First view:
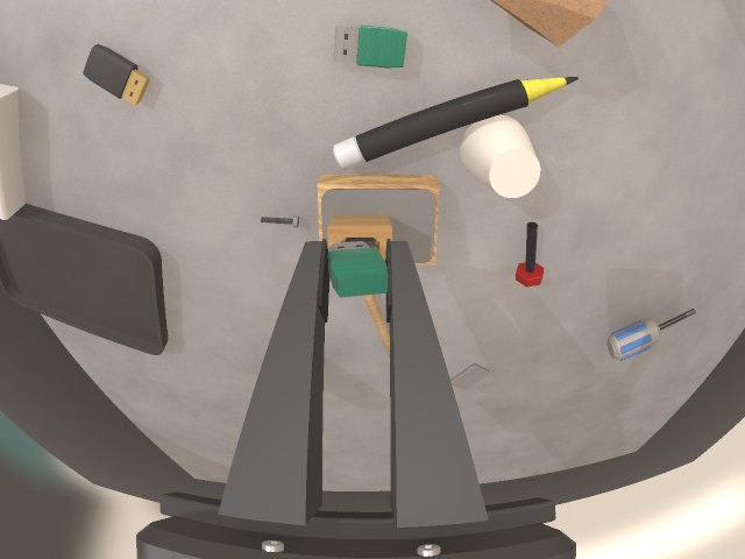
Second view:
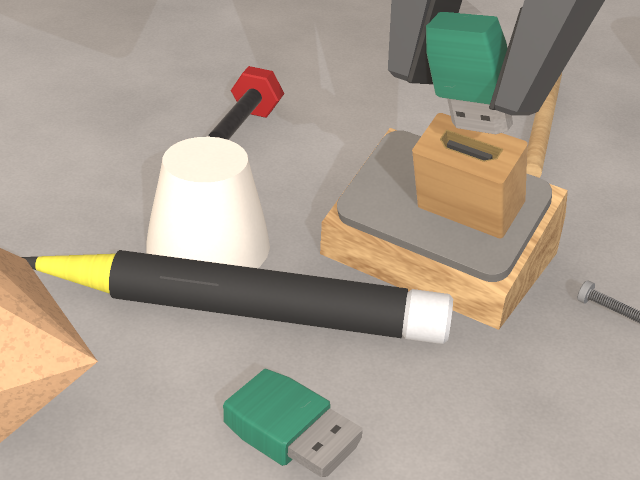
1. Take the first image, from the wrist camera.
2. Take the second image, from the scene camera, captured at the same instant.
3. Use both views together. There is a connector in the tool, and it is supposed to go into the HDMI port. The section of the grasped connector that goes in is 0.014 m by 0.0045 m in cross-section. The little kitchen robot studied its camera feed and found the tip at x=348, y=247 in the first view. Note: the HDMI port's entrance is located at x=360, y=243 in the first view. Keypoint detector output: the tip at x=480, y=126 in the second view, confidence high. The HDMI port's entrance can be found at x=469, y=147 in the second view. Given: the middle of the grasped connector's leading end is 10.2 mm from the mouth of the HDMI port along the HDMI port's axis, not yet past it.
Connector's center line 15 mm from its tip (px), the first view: x=356, y=267
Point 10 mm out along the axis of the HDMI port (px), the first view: x=359, y=251
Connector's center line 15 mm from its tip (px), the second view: x=470, y=69
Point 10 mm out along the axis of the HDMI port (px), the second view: x=468, y=117
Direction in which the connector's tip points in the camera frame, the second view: [0.25, 0.75, 0.62]
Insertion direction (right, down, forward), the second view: [0.14, 0.59, 0.79]
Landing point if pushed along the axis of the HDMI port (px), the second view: x=481, y=156
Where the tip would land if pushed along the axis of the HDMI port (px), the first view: x=349, y=240
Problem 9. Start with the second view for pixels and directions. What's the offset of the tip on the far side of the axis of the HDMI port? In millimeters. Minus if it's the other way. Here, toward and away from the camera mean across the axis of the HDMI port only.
-3
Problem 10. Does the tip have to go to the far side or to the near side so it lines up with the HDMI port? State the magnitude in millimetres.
3 mm to the far side
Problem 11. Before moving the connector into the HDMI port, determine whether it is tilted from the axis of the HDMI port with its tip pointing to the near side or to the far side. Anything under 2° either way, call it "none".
Near side
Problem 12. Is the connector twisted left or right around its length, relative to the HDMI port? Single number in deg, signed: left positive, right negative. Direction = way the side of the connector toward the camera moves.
0
